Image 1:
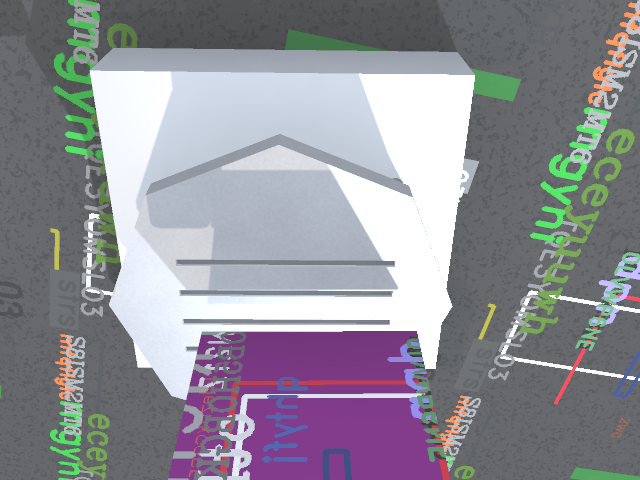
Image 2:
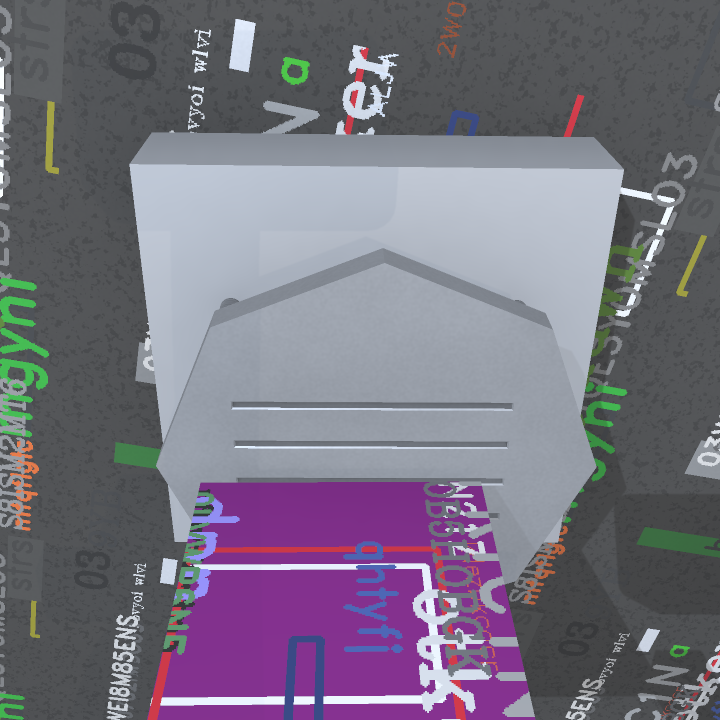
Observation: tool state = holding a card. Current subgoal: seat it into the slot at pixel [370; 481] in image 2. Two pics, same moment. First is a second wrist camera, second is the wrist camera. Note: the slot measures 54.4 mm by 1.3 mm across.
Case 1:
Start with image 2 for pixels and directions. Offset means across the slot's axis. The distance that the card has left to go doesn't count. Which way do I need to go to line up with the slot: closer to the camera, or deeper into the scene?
Deeper into the scene.
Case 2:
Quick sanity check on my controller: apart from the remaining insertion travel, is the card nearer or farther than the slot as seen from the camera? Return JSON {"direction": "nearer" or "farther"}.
{"direction": "nearer"}
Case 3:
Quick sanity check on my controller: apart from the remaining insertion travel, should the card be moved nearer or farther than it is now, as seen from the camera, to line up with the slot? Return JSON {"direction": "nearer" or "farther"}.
{"direction": "farther"}
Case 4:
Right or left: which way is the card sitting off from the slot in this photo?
left
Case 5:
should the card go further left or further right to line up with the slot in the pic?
further right
